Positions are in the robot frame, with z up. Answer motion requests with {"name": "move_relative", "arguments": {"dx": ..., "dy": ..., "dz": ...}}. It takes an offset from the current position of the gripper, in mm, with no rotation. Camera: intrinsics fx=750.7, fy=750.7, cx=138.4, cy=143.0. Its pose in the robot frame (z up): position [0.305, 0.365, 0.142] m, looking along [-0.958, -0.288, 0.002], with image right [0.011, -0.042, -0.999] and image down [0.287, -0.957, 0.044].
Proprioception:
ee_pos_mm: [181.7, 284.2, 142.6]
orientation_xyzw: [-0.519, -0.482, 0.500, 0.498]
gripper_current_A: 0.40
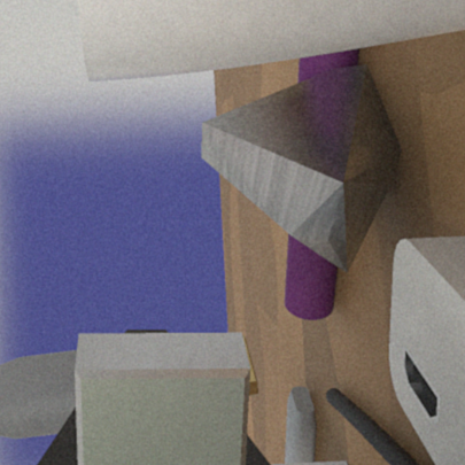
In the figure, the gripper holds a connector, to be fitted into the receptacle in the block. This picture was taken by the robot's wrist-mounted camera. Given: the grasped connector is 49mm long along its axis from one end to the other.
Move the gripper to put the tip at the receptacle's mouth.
{"name": "move_relative", "arguments": {"dx": 8.3, "dy": 0.4, "dz": -27.5}}
